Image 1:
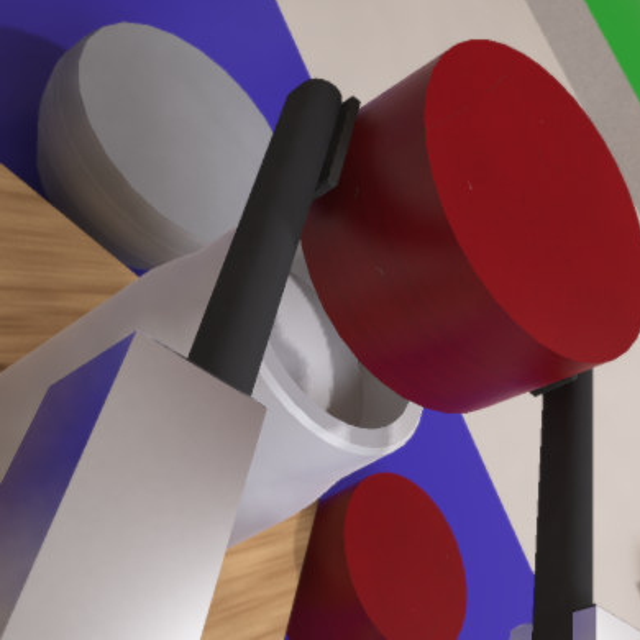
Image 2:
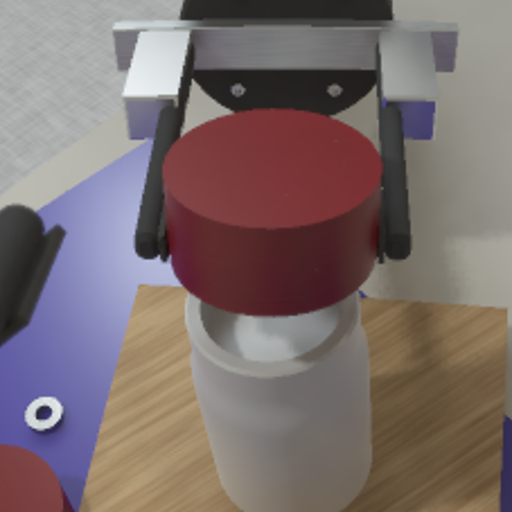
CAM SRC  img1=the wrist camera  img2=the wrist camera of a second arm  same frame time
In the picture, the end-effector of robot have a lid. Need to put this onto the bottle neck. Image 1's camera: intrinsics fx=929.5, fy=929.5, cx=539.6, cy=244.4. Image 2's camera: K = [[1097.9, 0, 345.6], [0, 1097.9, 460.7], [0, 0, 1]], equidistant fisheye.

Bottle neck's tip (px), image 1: (339, 324)
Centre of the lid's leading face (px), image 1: (426, 259)
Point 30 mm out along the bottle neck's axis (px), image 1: (464, 250)
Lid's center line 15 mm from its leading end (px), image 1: (488, 227)
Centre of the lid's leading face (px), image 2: (273, 250)
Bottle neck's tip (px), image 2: (271, 302)
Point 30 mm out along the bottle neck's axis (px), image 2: (261, 234)
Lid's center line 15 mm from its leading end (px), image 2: (272, 206)
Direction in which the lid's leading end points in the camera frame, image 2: [-0.03, 0.66, 0.75]
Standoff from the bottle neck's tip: 23.3 mm
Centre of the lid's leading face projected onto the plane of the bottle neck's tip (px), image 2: (280, 302)
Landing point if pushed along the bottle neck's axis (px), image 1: (330, 316)
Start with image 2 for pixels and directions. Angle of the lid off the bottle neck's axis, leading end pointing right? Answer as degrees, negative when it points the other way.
-5
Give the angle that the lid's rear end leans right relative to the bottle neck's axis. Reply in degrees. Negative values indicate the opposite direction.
+5
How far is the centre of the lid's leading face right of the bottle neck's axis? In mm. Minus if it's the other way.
+2.5
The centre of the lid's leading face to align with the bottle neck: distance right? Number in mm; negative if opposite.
-2.5
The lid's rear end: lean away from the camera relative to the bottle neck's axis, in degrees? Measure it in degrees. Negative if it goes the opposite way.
+11
